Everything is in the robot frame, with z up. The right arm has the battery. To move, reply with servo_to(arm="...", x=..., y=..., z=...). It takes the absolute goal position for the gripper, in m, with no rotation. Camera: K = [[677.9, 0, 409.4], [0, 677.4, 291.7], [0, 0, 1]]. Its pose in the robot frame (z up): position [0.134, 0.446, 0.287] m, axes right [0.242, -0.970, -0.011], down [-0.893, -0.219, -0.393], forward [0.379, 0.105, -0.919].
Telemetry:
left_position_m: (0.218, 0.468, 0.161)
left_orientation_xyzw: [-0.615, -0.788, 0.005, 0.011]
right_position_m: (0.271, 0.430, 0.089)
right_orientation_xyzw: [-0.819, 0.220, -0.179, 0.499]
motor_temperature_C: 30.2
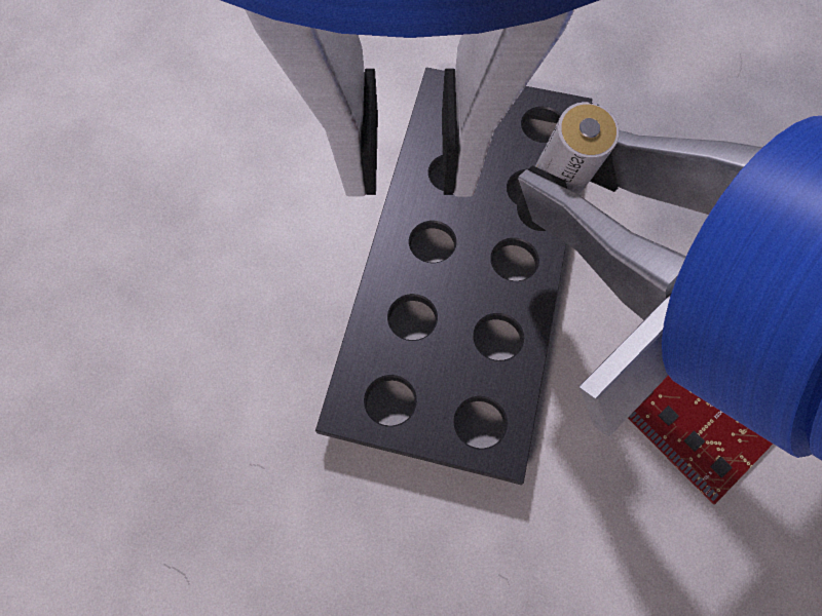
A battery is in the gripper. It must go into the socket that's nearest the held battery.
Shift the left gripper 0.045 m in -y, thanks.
servo_to(arm="left", x=0.218, y=0.423, z=0.161)
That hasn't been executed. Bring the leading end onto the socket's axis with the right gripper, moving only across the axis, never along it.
servo_to(arm="right", x=0.267, y=0.434, z=0.089)
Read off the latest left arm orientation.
[-0.615, -0.788, 0.005, 0.011]
